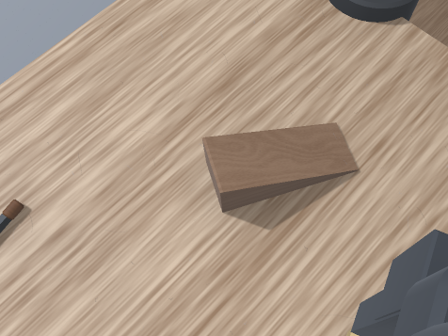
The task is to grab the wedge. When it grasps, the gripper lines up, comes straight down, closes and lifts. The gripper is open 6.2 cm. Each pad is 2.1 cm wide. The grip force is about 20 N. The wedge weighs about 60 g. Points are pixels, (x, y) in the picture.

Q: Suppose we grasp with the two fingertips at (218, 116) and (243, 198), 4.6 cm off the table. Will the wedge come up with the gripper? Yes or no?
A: No
